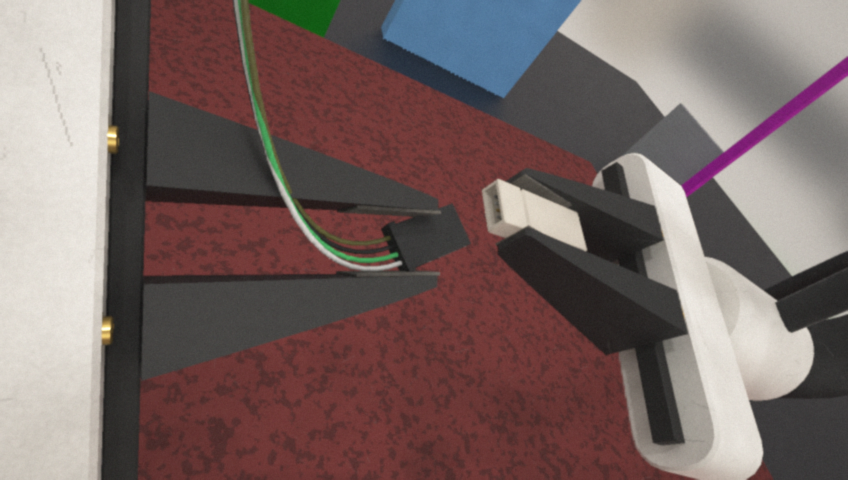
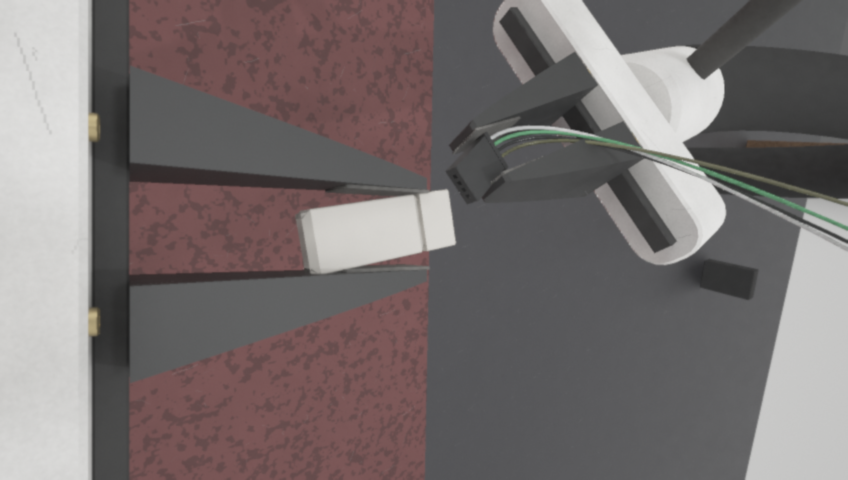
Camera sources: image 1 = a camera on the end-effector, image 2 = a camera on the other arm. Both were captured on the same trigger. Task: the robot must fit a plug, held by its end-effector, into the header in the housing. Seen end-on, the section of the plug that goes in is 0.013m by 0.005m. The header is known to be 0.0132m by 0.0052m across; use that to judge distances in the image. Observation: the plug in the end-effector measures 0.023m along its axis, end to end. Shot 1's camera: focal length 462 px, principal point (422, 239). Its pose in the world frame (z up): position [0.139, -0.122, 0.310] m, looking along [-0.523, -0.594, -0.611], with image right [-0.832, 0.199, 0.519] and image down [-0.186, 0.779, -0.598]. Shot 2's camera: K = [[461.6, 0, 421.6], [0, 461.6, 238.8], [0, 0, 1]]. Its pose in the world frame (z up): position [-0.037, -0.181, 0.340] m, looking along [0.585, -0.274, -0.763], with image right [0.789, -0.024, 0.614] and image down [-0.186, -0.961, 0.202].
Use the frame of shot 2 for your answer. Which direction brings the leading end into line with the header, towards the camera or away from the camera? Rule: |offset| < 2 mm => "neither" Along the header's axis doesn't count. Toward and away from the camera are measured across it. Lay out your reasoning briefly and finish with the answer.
Shot 2: leading end at (461, 186), header at (444, 217)
Shot 1: leading end at (458, 225), header at (492, 205)
Let g be the gap along the axis, d the offset away from shot 2's camera, and s the offset downward in shot 2
s ≈ -8.3 mm
In shot 2 it looks 6.9 mm out along the axis: 0.81 g - 0.58 d - 0.02 s = 6.9
In shot 1 it looks 7.3 mm out along the axis: 0.75 g + 0.5 d + 0.43 s = 7.3
Solving: g = 11.5 mm, d = 4.5 mm
Answer: Towards
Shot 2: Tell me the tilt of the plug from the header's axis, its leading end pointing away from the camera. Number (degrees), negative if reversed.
-16
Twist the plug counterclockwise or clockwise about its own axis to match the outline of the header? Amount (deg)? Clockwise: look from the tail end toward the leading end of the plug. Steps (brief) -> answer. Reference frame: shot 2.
Across its leading end, its midline runs from (450, 169) to (472, 203)
Matched to the header, that would run from (452, 168) to (470, 203)
So it's rolled about 7° clockwise
Answer: Counterclockwise, 7°
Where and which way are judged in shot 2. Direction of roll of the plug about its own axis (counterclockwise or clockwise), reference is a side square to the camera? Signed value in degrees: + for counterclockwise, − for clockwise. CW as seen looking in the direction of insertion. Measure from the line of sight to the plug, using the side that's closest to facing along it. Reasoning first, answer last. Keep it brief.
Across its leading end, its midline runs from (450, 169) to (472, 203)
Square to the camera, that would run from (445, 172) to (477, 200)
So it's rolled about 21° counterclockwise
Answer: 21
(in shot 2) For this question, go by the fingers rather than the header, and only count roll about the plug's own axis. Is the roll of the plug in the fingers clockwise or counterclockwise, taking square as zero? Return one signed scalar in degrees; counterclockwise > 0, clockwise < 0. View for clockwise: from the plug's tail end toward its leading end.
16
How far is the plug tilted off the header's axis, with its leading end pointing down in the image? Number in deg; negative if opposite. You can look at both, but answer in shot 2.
27
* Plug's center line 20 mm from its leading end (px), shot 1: (402, 247)
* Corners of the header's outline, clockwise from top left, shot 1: (484, 191), (495, 183), (502, 220), (489, 227)
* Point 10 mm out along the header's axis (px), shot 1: (469, 196)
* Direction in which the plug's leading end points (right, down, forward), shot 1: [0.80, -0.31, 0.52]
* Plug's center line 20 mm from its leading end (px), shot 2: (488, 155)
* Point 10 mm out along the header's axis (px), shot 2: (471, 212)
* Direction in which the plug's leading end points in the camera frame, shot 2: [-0.51, 0.60, -0.62]
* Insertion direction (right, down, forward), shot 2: [-0.83, 0.17, -0.53]
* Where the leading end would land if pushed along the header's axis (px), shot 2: (431, 190)
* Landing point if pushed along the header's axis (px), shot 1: (485, 234)
